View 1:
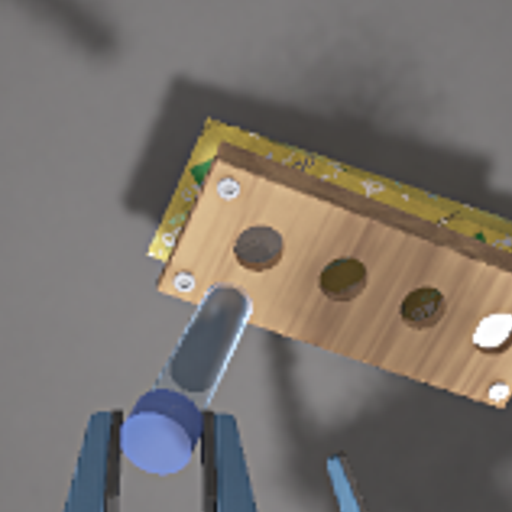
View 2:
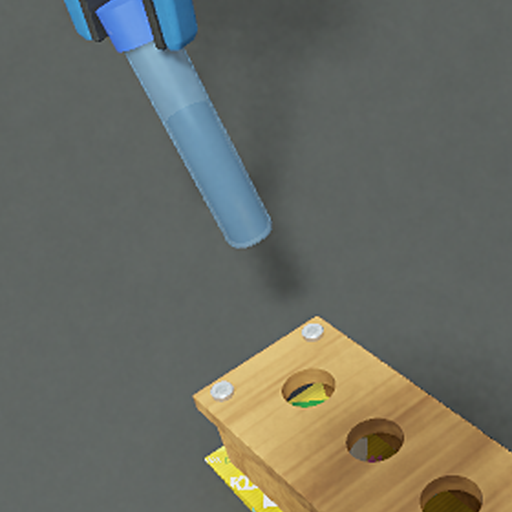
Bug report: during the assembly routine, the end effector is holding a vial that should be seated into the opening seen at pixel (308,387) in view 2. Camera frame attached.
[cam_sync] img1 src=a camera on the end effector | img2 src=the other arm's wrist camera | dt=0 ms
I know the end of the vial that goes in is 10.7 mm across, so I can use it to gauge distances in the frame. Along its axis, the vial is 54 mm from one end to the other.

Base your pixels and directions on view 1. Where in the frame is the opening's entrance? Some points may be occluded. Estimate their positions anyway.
(259, 248)
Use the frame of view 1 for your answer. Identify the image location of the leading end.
(228, 301)
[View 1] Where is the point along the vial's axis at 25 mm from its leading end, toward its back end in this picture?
(199, 359)
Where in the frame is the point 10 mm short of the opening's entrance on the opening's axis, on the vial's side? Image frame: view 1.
(262, 266)
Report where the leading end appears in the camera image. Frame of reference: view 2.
(251, 235)
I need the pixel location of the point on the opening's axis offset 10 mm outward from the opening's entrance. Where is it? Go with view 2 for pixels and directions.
(301, 357)
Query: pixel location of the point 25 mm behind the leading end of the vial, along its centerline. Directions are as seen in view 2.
(198, 134)
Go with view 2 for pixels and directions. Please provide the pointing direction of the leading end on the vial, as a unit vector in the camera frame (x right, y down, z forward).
[0.37, 0.76, 0.53]
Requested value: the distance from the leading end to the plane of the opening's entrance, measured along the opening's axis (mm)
38.5
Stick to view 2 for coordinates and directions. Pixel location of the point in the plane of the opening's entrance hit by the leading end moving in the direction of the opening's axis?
(285, 361)
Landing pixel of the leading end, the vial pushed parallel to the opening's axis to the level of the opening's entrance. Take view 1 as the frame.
(220, 228)
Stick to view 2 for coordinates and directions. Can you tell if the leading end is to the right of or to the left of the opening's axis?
left
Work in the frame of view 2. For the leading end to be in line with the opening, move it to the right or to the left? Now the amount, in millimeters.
3.9 mm right
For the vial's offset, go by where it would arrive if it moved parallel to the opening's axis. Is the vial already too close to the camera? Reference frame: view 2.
No
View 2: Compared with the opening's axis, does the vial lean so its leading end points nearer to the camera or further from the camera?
nearer
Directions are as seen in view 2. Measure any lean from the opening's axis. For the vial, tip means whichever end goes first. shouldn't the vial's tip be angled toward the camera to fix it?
no
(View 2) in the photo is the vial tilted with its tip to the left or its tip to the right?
right
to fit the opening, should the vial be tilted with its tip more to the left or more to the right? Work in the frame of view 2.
left
